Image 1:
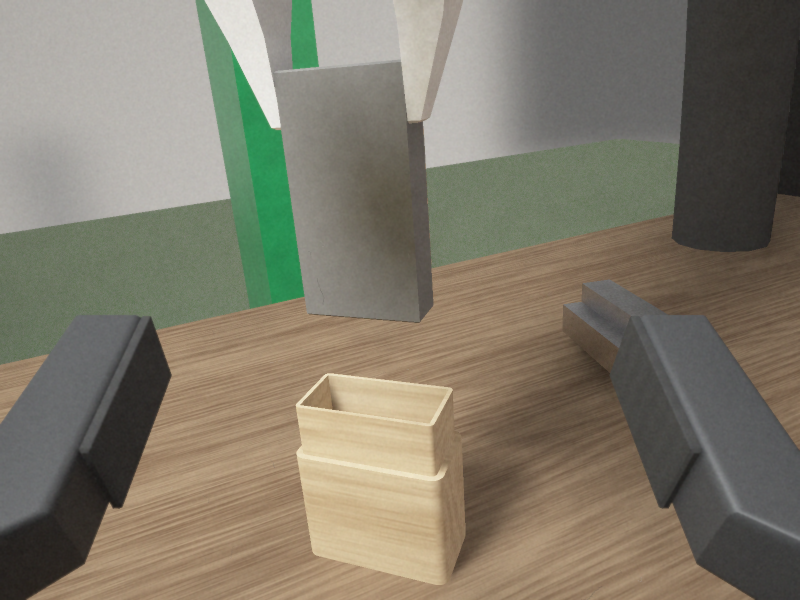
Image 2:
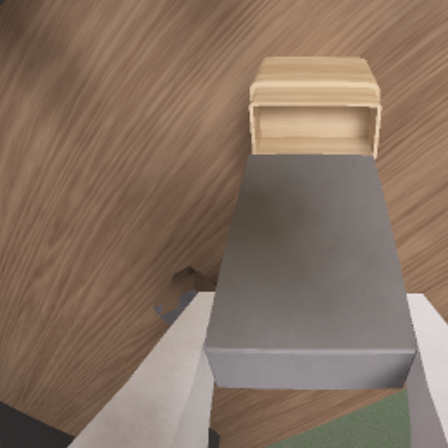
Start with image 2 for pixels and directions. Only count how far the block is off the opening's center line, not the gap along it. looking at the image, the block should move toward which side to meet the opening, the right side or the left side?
the right side
